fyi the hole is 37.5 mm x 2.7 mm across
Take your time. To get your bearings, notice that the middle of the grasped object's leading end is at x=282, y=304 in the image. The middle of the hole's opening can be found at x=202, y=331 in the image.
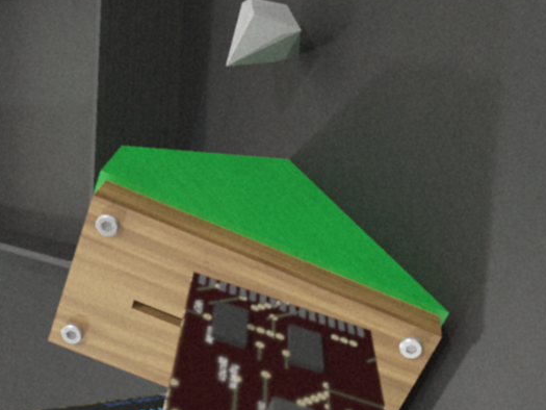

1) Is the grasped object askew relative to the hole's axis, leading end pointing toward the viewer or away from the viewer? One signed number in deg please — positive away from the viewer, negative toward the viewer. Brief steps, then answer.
Leading end at x=282, y=304
30 mm back along its center line: x=282, y=394
If it were straight, that would be at x=261, y=395
The difference has a component of 6.3 px toward the viewer
At about 5.07 px/mm, that's 6.3 / 5.07 = 1.2 mm
Its back end leans asin(1.2 / 30) = 2° that way, so its leading end points away from the viewer
=> 2

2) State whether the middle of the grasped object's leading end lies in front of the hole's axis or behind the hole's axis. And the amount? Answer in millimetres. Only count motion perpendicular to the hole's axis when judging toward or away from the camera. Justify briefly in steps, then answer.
Leading end at x=282, y=304, hole at x=202, y=331
Gap along the axis ≈ 37.9 mm
Pushed straight in, it lands at x=300, y=223
Its miss has a component of 131.7 px toward the viewer
Scale that way ≈ 3.63 px/mm
Offset = 131.7 / 3.63 = 36.3 mm
=> in front, 36.3 mm

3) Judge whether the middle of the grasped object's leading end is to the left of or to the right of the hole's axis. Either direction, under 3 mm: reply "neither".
right

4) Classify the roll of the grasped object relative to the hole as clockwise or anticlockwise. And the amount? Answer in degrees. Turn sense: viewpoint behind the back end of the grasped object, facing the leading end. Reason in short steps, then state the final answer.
Across its leading end, its midline runs from x=192, y=274 to x=369, y=332
Matched to the hole, that would run from x=192, y=272 to x=368, y=334
So it's rolled about 1° anticlockwise
=> anticlockwise, 1 degree

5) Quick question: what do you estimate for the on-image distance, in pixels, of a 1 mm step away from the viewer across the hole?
3.3

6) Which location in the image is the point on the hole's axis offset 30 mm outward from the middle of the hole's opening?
x=176, y=402
